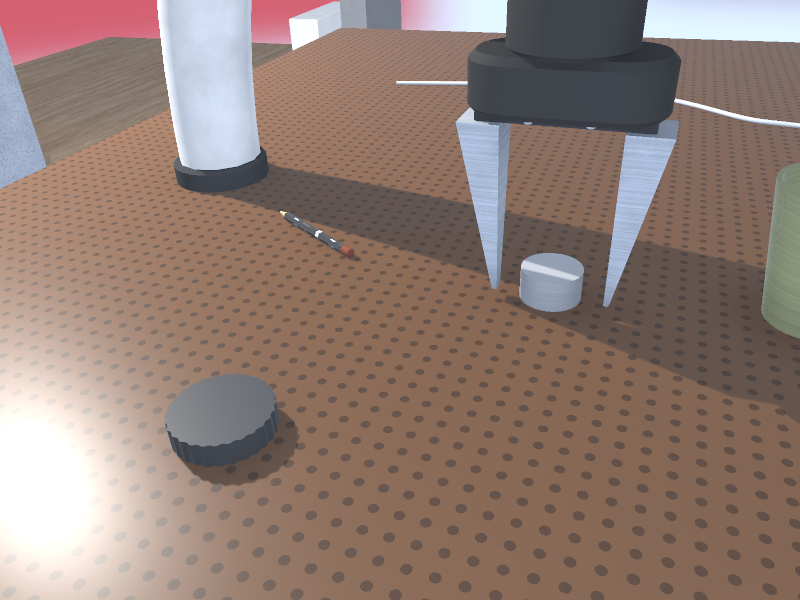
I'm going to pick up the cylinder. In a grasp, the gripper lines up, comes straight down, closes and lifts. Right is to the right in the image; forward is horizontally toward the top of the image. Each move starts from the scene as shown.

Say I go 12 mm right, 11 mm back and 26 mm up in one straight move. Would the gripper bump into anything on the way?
No.

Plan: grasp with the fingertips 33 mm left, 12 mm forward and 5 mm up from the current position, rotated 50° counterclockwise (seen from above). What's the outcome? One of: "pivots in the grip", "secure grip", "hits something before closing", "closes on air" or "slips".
hits something before closing
